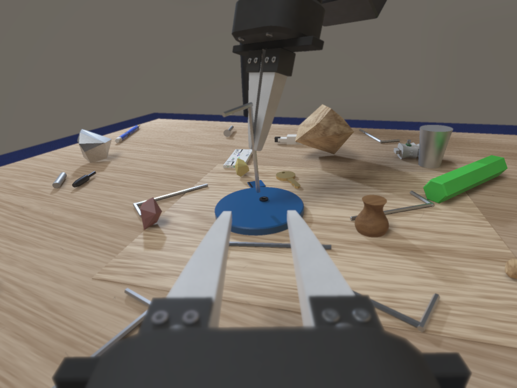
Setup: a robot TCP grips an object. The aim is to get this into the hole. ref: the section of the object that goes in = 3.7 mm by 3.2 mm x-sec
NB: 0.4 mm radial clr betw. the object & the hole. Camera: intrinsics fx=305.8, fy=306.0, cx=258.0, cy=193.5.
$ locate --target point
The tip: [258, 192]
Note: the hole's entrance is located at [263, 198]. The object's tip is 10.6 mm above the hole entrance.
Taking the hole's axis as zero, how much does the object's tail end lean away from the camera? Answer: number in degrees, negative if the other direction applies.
-5.8
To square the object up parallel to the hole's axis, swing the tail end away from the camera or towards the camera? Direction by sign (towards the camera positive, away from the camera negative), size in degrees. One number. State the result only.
-5.8
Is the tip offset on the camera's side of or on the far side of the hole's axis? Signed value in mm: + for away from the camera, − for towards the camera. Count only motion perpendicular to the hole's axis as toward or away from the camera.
-8
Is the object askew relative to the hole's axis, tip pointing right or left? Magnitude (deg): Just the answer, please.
right, 1.6 degrees
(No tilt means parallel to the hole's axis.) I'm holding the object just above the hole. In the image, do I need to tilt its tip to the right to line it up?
No
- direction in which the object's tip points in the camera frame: [0.08, 0.85, 0.51]
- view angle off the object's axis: 59.4 degrees
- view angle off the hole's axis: 63.9 degrees
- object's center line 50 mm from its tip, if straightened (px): [254, 138]
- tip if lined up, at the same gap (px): [263, 188]
